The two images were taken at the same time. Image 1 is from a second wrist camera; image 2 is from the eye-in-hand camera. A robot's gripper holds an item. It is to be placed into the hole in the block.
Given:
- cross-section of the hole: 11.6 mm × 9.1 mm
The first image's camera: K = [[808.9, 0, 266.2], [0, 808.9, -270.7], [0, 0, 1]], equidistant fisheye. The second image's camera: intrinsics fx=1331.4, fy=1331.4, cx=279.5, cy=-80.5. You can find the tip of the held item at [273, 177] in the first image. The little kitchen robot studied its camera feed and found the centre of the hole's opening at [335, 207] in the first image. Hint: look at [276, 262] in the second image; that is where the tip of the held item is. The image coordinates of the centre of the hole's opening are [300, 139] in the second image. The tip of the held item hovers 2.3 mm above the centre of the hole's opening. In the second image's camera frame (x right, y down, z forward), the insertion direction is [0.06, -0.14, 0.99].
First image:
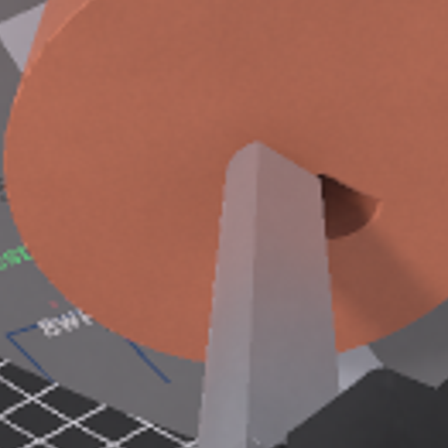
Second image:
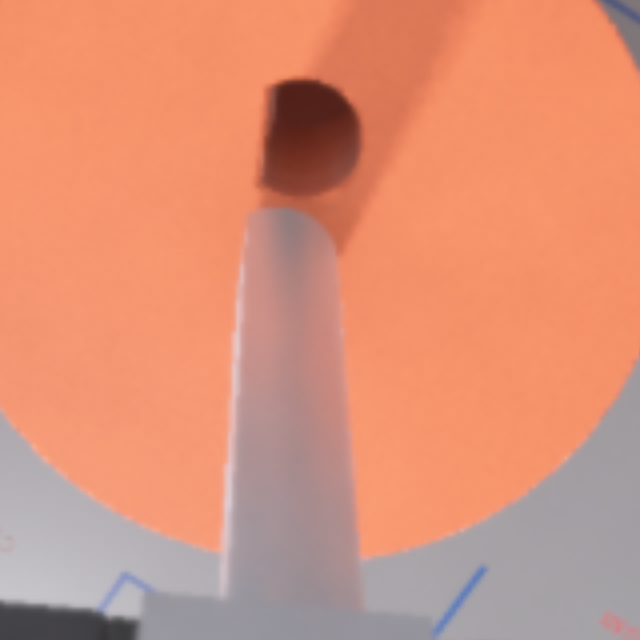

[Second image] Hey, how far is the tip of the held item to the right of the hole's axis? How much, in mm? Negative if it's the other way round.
-0.5
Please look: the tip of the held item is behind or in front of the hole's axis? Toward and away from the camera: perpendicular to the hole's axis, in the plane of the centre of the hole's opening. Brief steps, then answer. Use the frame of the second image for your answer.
The second image: tip at [276, 262], hole at [300, 139]
The first image: tip at [273, 177], hole at [335, 207]
Let g be the gap along the axis, d the offset away from the second image's camera, and s the offset to the right in the second image
s ≈ -0.5 mm
In the second image it looks 11.4 mm out along the axis: 0.3 g + 0.95 d + 0.01 s = 11.4
In the first image it looks -6.1 mm out along the axis: 0.62 g - 0.65 d + 0.43 s = -6.1
Solving: g = 2.3 mm, d = 11.3 mm
Answer: behind
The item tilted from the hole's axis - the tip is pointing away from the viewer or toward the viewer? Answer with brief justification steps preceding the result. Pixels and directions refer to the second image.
If it were straight, the item would be seen about 23° from end-on
It's seen about 30° from end-on
Its tail end leans 30 - 23 = 7° away from the viewer, so its tip points toward the viewer
Answer: toward
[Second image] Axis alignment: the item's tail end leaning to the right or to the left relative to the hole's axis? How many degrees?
right, 4 degrees
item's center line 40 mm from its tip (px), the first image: [271, 428]
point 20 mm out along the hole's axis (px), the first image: [373, 308]
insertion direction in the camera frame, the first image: [-0.13, -0.05, 0.99]
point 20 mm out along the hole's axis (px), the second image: [289, 216]
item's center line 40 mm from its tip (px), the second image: [273, 587]
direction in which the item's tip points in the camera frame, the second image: [0.00, -0.27, 0.96]
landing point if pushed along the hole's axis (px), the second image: [277, 252]
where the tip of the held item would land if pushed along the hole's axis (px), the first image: [270, 167]
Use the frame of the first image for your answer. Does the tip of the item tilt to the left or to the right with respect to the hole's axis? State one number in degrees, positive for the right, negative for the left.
8
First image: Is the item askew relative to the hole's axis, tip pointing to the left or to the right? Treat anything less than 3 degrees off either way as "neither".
right
